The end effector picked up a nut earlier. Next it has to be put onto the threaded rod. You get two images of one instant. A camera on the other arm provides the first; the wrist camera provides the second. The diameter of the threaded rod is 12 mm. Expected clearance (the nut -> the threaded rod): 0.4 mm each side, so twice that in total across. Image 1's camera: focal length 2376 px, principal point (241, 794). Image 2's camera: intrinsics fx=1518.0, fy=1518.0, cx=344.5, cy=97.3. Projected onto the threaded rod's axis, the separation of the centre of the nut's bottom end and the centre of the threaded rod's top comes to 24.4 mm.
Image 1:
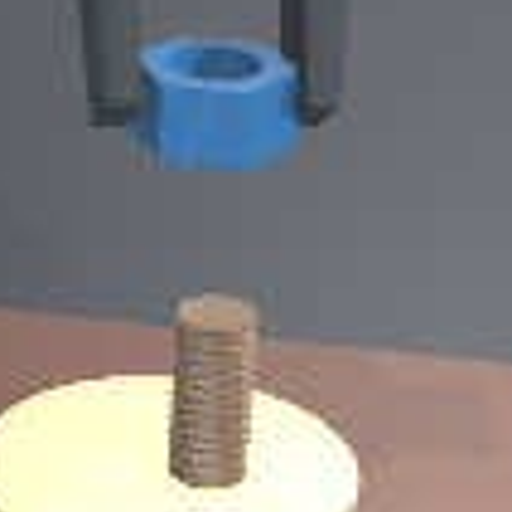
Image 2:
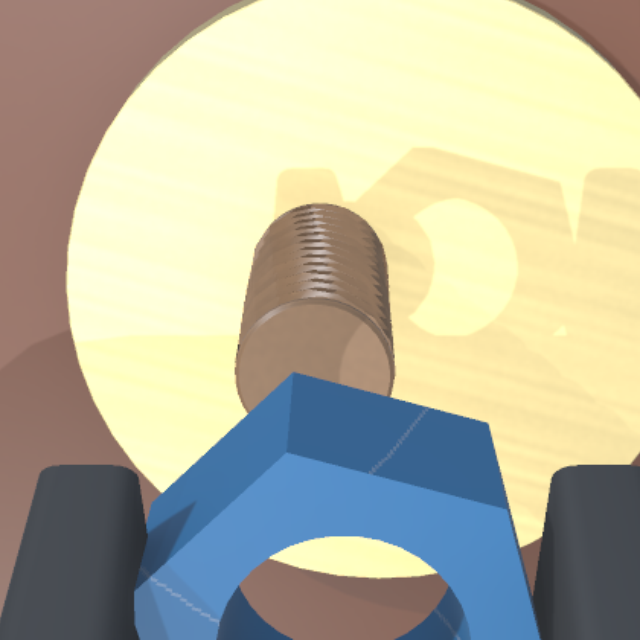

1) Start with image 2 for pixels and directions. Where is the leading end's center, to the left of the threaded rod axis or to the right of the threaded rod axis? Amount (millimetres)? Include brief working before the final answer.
Leading end at (343, 548), threaded rod at (314, 376)
Gap along the axis ≈ 24.4 mm
Pushed straight on, it lands at (344, 377)
Its miss has a component of 29.7 px to the right
Scale that way ≈ 13.9 px/mm
Offset = 29.7 / 13.9 = 2.1 mm
So: 2.1 mm right

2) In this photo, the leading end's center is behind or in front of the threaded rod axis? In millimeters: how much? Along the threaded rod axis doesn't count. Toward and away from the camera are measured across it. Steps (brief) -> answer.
Image 2: leading end at (343, 548), threaded rod at (314, 376)
Image 1: leading end at (211, 139), threaded rod at (216, 312)
Let g be the gap along the axis, d the offset away from image 2's camera, and s the offset to the right in image 2
s ≈ 2.1 mm
In image 2 it looks 9.5 mm out along the axis: 0.39 g + 0.92 d - 0.02 s = 9.5
In image 1 it looks 22.0 mm out along the axis: 0.91 g + 0.41 d - 0.06 s = 22.0
Solving: g = 24.3 mm, d = 0.1 mm
So: 0.1 mm behind
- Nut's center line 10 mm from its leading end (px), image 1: (215, 64)
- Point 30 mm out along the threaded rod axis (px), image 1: (229, 98)
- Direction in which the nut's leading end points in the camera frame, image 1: [-0.06, 0.81, 0.59]
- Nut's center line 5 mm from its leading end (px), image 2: (343, 596)
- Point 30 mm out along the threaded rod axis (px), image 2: (303, 601)
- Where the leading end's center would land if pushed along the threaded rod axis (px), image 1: (201, 312)

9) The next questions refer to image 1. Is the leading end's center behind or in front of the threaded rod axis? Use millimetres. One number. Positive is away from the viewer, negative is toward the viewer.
-0.3
